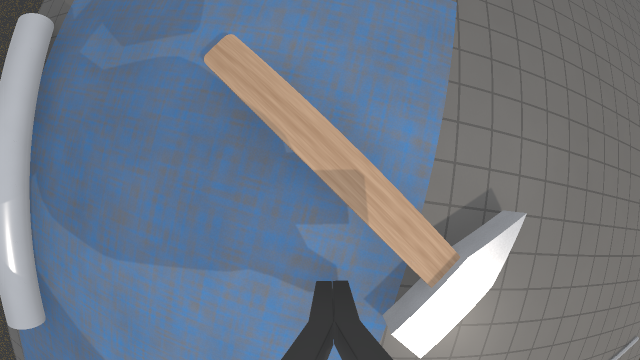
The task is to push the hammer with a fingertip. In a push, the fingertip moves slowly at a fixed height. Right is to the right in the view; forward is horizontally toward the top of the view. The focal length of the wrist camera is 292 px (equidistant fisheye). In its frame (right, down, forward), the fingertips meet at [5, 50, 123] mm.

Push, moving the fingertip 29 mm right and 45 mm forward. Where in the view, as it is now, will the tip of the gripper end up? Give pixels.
[398, 191]

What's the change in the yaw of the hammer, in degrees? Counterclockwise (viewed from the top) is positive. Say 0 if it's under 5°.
-28
